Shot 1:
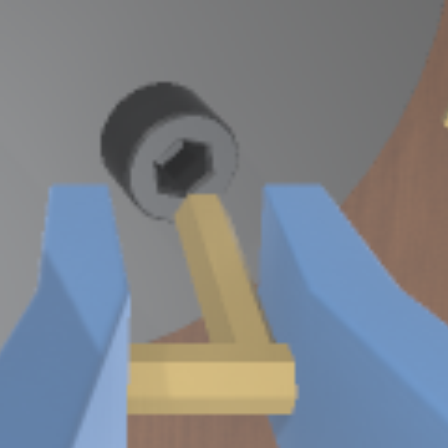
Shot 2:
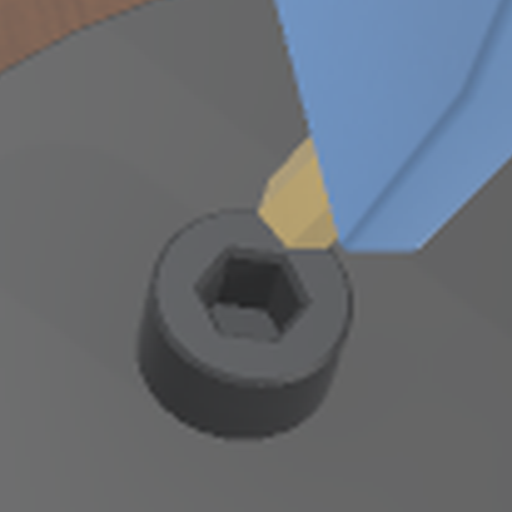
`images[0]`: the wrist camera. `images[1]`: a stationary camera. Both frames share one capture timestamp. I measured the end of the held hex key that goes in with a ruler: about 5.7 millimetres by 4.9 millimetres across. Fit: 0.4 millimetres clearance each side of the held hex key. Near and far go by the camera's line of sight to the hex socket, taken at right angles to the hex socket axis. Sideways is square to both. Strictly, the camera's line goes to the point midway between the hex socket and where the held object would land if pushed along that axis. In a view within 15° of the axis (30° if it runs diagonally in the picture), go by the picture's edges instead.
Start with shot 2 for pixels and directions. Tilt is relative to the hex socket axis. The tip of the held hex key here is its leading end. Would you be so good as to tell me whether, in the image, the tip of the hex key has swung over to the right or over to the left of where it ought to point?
It has swung 17° over to the left.
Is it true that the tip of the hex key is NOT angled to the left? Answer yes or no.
no
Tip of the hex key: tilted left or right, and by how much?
Left by 17°
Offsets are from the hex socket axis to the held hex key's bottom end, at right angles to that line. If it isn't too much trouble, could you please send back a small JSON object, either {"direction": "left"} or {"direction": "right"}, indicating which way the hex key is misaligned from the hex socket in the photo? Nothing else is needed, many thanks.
{"direction": "right"}
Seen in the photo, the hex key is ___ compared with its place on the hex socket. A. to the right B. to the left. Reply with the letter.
A
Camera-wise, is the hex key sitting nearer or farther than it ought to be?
farther
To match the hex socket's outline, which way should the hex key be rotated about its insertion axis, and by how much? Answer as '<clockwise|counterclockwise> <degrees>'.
clockwise 19
